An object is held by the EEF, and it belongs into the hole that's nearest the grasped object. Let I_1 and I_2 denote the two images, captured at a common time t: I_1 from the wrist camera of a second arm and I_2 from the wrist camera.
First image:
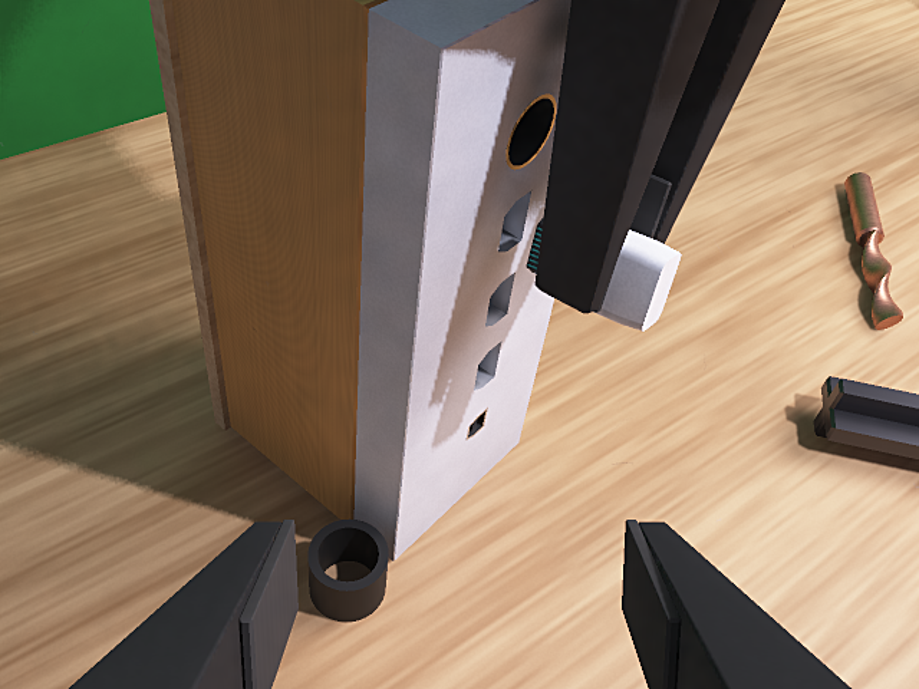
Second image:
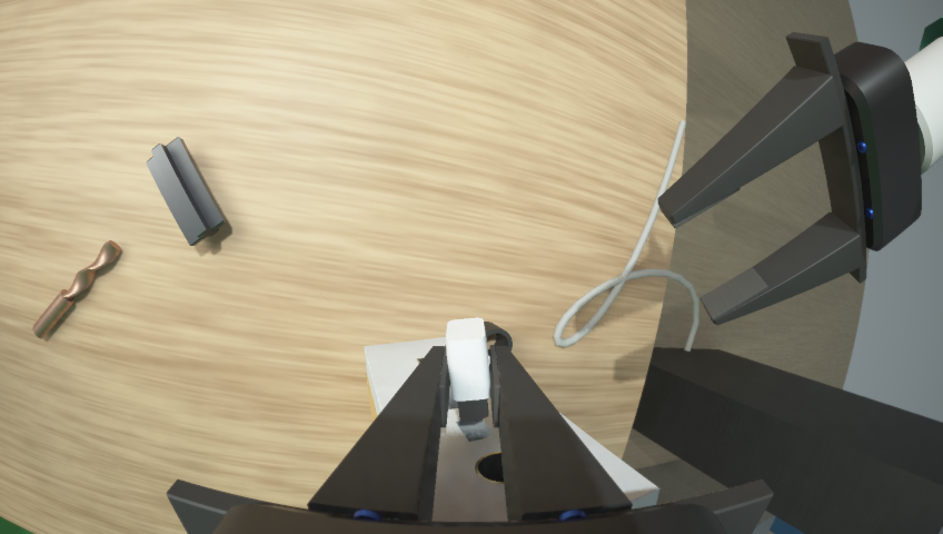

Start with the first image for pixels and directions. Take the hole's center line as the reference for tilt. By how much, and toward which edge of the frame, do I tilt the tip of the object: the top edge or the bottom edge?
8° toward the top edge
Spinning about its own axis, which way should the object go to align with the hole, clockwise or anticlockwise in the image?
It should go anticlockwise.
